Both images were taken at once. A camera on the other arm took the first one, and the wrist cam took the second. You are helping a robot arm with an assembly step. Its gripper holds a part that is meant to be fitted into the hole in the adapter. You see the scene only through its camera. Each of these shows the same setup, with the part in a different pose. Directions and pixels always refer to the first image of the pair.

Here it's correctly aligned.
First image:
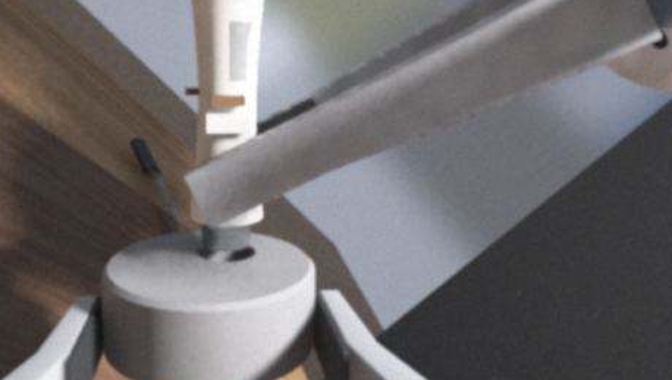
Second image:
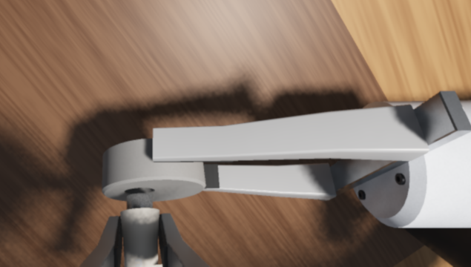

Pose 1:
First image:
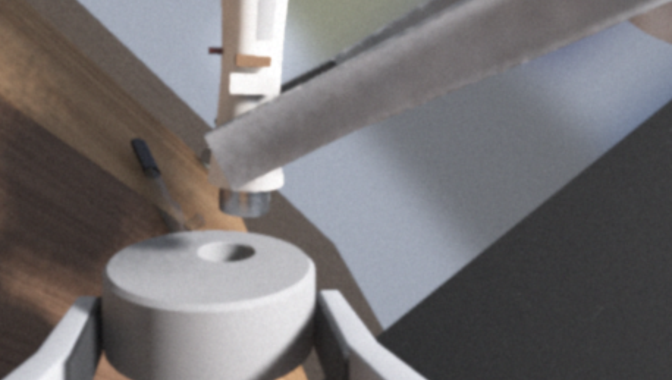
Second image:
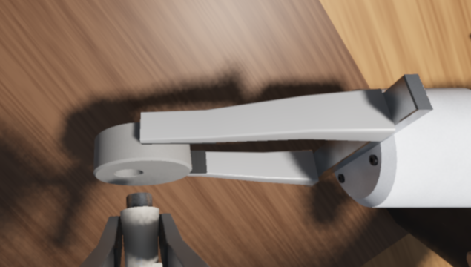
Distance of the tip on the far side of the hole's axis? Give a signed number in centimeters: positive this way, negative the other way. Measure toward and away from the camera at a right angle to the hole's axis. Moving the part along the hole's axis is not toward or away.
-0.5

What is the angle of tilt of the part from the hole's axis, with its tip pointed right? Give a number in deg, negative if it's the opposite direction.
-2

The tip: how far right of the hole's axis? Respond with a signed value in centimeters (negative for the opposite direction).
0.4

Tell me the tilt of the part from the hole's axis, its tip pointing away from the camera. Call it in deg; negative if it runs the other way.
1

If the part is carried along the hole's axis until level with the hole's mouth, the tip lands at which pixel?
(243, 258)

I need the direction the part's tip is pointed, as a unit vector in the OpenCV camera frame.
[-0.05, 1.00, 0.08]

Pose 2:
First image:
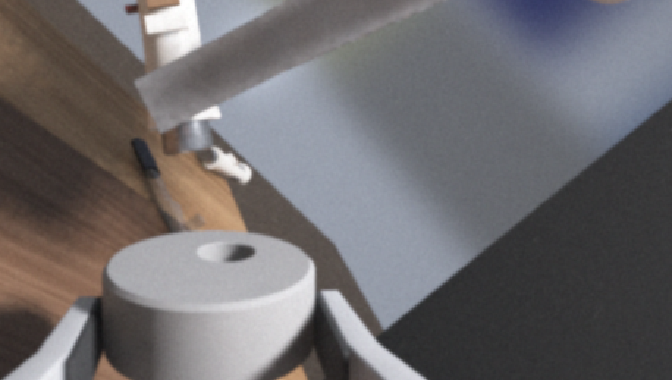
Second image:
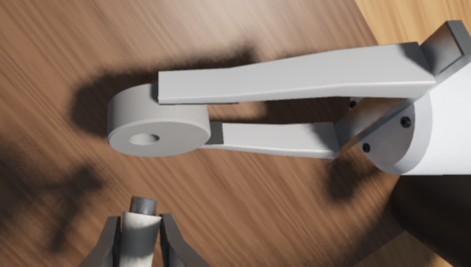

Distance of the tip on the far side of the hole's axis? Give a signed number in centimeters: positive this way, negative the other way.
0.2

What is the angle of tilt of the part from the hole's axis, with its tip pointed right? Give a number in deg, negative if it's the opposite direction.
9

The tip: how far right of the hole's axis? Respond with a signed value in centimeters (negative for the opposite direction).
-0.9

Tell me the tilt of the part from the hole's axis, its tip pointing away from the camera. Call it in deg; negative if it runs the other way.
-12

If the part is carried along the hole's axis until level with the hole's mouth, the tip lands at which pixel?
(189, 250)

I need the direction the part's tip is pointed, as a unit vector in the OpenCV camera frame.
[0.17, 0.98, -0.14]

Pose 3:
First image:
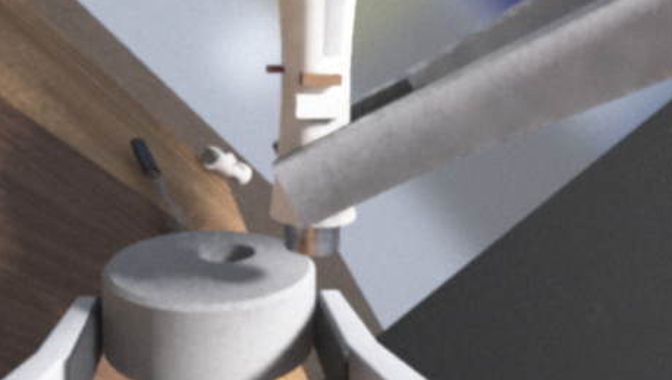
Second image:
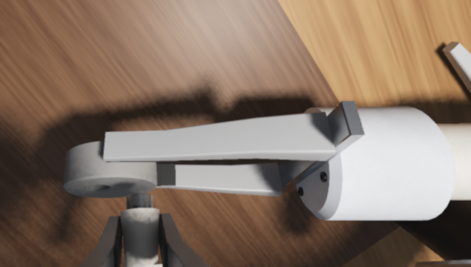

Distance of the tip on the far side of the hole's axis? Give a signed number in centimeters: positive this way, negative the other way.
-2.2

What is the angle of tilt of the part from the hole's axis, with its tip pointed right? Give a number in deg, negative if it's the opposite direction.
0

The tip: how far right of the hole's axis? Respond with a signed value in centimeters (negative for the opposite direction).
2.0

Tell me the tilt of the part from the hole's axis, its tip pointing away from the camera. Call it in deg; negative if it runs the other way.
0

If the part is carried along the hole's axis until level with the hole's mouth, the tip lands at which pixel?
(311, 288)

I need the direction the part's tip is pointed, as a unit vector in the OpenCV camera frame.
[-0.01, 1.00, 0.07]

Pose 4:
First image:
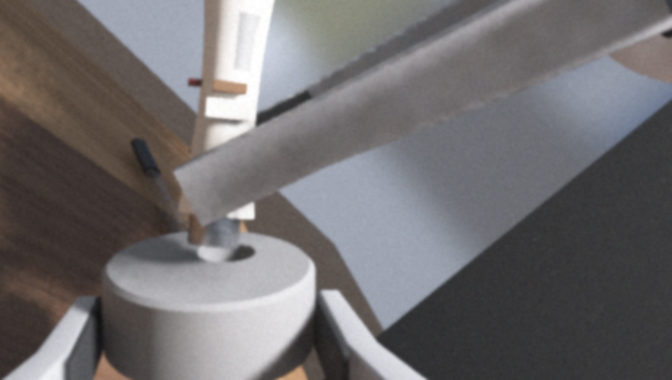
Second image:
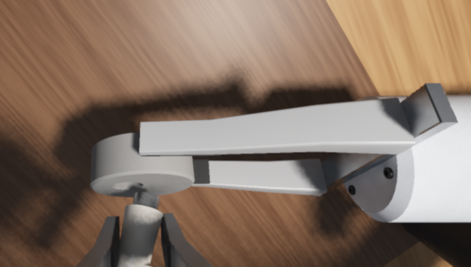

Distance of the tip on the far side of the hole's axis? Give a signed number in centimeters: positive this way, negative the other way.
-0.9

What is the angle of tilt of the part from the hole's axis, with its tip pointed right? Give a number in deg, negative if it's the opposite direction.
-6

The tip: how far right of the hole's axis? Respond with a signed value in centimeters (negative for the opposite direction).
-0.3

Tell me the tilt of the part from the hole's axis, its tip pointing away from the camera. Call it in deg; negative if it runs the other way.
-14

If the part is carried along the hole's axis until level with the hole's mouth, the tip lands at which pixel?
(212, 264)

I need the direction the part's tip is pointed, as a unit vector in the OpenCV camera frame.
[-0.09, 0.98, -0.19]

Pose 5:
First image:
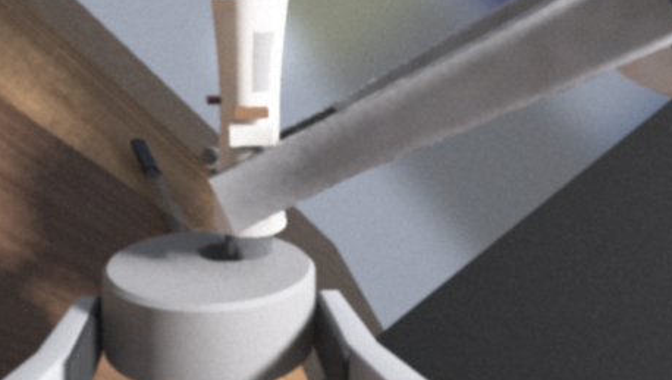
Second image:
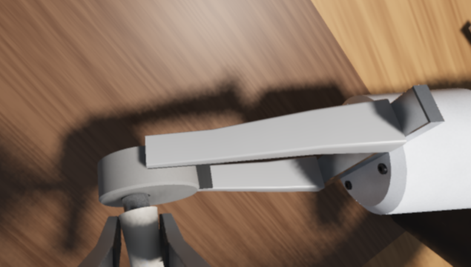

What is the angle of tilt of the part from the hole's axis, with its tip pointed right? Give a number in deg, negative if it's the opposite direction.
0

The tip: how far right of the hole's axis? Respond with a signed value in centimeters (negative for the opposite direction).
0.6

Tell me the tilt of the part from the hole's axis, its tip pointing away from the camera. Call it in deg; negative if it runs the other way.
5

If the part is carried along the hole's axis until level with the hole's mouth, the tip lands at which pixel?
(249, 251)

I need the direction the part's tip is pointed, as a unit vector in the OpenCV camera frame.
[0.00, 0.99, 0.15]
